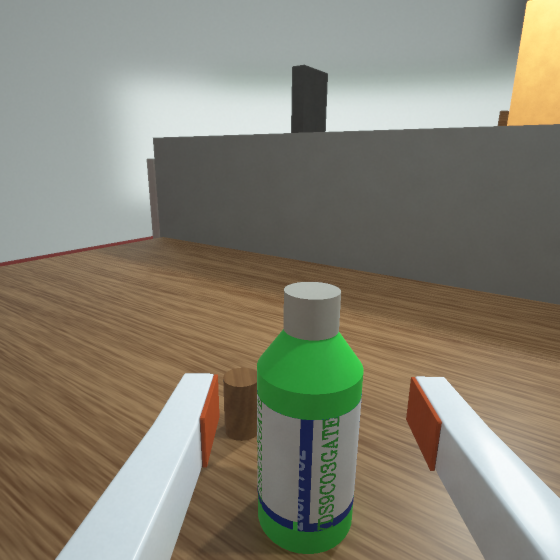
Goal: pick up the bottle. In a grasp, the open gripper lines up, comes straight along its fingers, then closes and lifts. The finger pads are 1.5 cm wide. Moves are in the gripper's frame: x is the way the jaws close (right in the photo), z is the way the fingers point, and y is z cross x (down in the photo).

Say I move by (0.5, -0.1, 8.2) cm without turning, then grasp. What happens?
It's held firmly, and lifts cleanly.

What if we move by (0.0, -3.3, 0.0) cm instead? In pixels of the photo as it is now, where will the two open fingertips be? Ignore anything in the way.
(215, 294) and (420, 297)

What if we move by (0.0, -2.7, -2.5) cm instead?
(197, 352) and (453, 355)
